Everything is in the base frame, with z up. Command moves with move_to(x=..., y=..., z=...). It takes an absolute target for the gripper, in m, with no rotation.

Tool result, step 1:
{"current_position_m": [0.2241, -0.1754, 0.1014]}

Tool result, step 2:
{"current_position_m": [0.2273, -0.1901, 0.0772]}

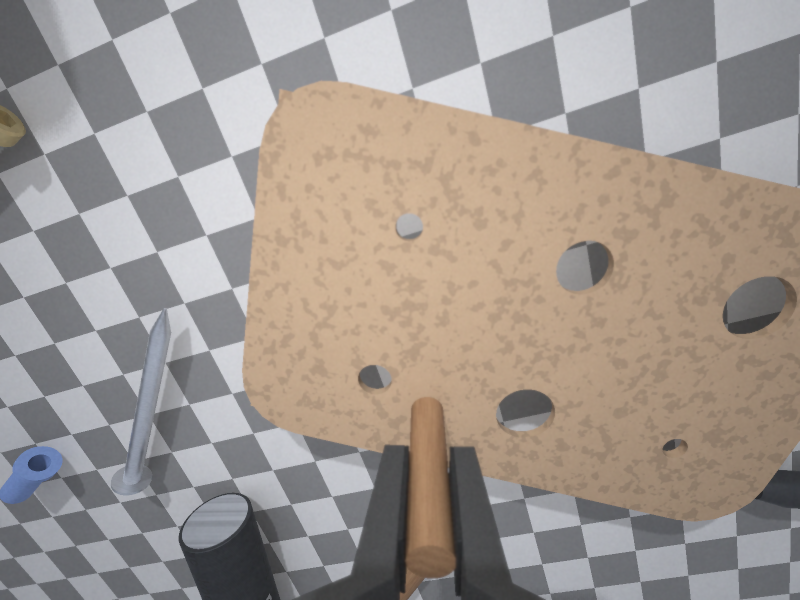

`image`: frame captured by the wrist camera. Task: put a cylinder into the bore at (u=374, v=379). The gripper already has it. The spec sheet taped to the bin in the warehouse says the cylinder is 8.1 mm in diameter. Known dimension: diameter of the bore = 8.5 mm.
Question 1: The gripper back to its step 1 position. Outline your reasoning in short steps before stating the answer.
Now at [0.2273, -0.1901, 0.0772]
Move by [-0.0032, 0.0147, 0.0242]
x: 0.2273 - 0.0032 = 0.2241
y: -0.1901 + 0.0147 = -0.1754
z: 0.0772 + 0.0242 = 0.1014
Final answer: move_to(x=0.2241, y=-0.1754, z=0.1014)

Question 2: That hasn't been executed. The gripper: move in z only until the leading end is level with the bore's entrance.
move_to(x=0.2273, y=-0.1901, z=0.0768)
